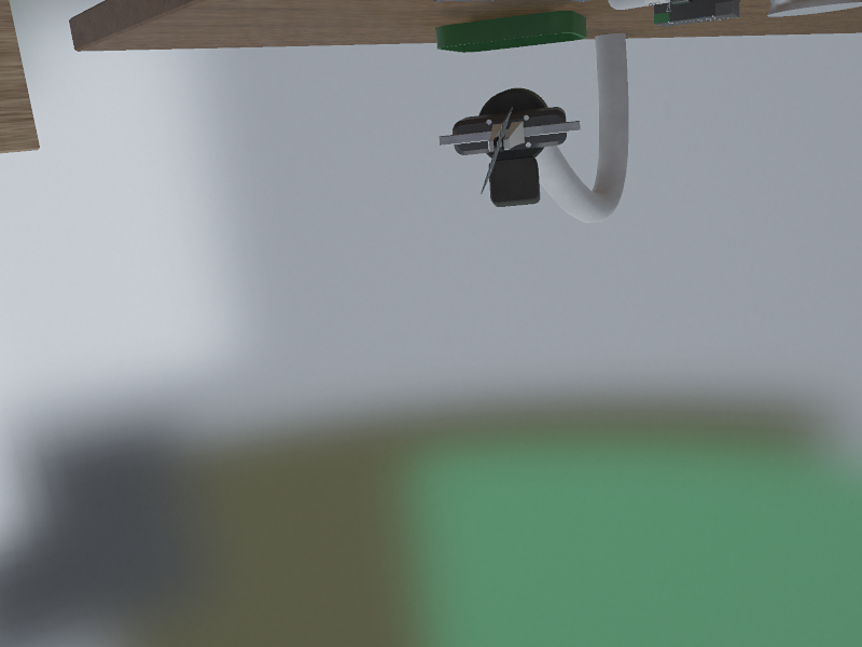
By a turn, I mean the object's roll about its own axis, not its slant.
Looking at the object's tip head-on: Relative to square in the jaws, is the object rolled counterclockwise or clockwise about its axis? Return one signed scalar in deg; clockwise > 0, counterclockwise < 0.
+23.9

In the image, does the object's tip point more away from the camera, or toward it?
toward

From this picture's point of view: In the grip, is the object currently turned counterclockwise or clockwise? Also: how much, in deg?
clockwise, 23.9 degrees

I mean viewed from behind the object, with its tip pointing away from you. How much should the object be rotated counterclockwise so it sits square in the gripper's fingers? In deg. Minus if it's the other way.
-23.9

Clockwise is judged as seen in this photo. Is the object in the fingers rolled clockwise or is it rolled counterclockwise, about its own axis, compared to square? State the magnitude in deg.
clockwise, 23.9 degrees
